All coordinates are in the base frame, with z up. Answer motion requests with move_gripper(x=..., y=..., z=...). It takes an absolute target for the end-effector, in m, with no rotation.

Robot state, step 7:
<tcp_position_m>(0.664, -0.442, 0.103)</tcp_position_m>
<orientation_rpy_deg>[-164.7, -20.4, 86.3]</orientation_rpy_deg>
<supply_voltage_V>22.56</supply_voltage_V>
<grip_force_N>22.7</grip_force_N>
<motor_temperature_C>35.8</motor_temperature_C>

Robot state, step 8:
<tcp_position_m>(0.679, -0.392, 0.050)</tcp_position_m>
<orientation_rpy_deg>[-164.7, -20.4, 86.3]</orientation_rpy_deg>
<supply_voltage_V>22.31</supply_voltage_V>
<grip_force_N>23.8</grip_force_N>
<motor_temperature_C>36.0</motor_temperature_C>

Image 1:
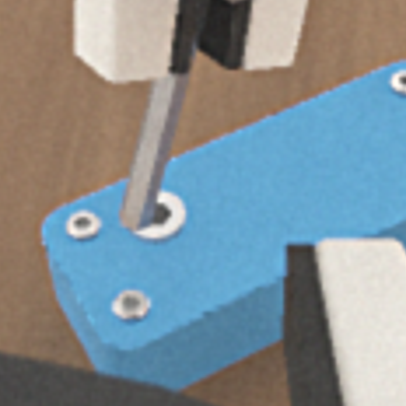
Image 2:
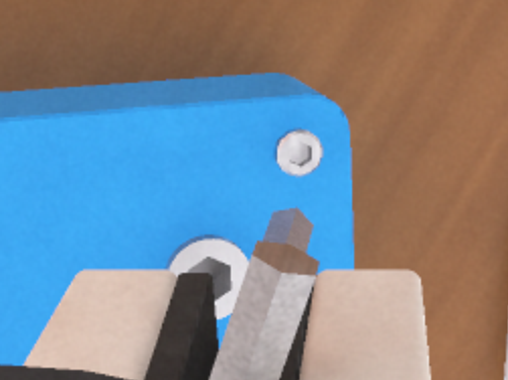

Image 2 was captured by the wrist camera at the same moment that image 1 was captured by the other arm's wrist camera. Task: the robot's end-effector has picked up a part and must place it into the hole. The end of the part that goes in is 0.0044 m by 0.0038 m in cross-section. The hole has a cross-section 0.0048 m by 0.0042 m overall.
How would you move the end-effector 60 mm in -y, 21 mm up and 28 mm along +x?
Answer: move_gripper(x=0.707, y=-0.452, z=0.071)
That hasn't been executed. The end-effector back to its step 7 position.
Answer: move_gripper(x=0.664, y=-0.442, z=0.103)
